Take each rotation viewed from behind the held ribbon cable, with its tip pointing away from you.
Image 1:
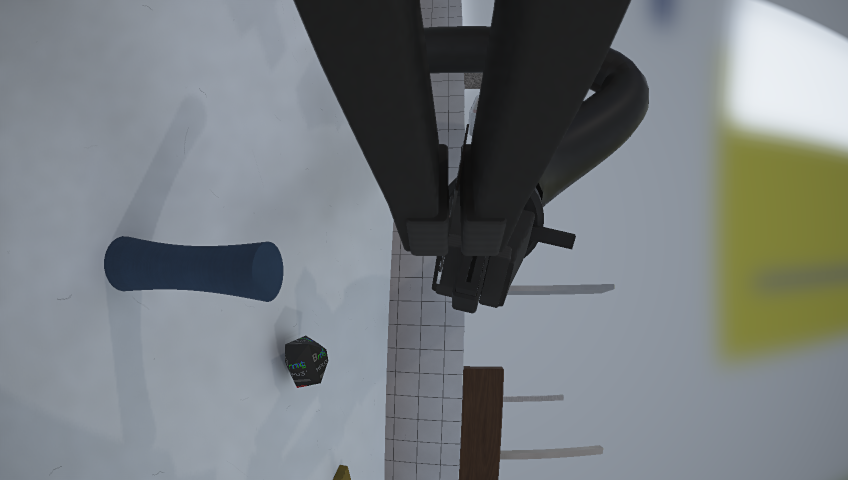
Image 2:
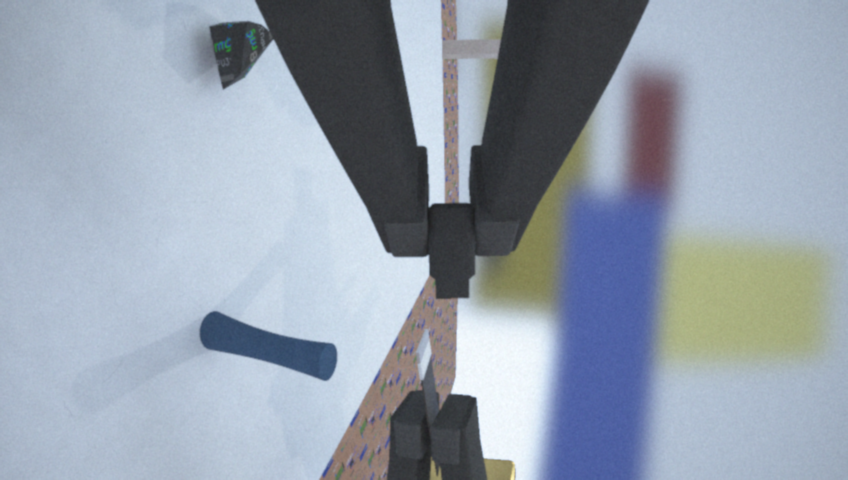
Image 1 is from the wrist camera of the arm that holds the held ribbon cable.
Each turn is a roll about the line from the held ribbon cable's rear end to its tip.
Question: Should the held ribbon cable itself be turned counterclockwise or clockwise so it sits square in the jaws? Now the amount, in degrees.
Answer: counterclockwise, 9 degrees
